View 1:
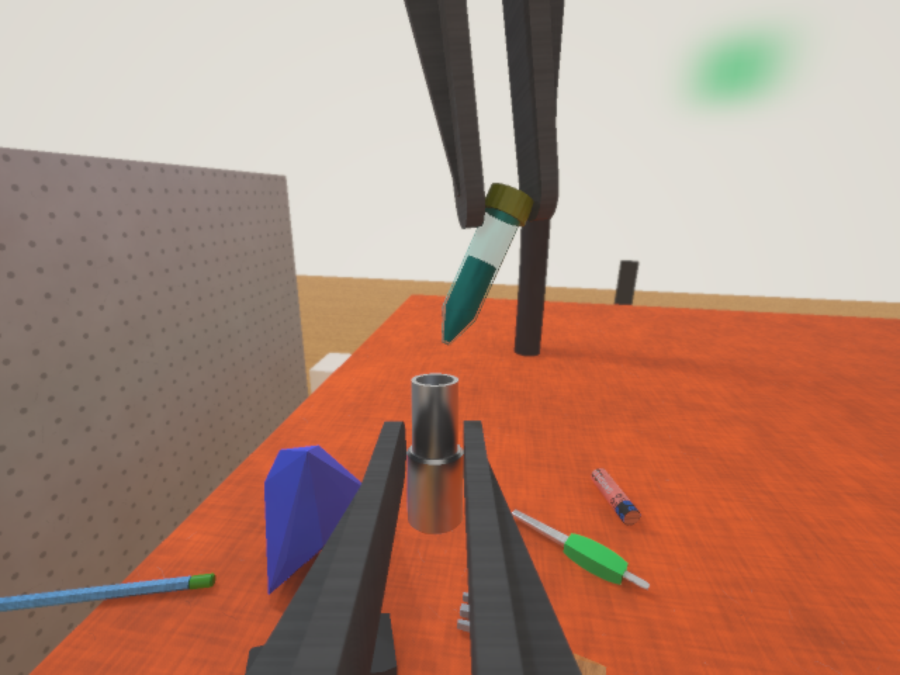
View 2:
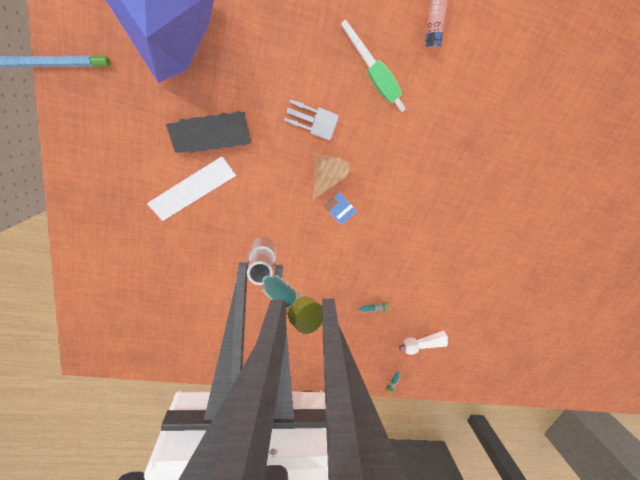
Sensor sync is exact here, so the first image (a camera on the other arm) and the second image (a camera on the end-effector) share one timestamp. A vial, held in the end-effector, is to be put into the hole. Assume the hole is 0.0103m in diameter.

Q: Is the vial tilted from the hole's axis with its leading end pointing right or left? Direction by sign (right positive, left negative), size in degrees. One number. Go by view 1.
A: -23.9

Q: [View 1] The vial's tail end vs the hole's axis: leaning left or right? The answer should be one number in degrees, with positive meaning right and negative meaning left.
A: 23.9

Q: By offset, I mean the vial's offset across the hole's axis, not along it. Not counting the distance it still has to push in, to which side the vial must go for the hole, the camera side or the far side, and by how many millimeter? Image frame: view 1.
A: To the camera side, 1.3 mm.

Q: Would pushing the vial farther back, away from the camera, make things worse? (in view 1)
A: Yes

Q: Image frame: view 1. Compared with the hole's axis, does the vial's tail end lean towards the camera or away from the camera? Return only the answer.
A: away

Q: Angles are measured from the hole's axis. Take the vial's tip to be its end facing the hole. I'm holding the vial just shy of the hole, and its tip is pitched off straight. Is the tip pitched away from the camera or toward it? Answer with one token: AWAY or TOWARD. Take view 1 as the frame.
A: TOWARD

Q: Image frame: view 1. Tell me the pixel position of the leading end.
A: [445, 343]

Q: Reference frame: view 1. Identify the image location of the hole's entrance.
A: [434, 379]

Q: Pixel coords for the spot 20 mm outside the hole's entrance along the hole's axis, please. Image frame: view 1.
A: [434, 305]

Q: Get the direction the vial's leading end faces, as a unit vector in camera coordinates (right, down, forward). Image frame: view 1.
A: [-0.41, 0.91, 0.10]

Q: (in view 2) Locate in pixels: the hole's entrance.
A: [259, 273]

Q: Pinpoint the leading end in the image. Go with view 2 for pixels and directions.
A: [265, 278]

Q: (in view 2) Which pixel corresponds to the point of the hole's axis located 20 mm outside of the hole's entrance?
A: [257, 290]

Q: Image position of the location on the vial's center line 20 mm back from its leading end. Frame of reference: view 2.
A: [283, 294]

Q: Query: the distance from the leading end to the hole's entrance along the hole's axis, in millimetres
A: 9.6

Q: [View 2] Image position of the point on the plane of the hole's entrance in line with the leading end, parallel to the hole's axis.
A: [265, 271]

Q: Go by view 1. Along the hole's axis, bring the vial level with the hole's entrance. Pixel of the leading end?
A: [445, 378]

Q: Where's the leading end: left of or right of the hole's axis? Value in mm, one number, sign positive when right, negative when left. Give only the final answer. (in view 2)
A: 2.8
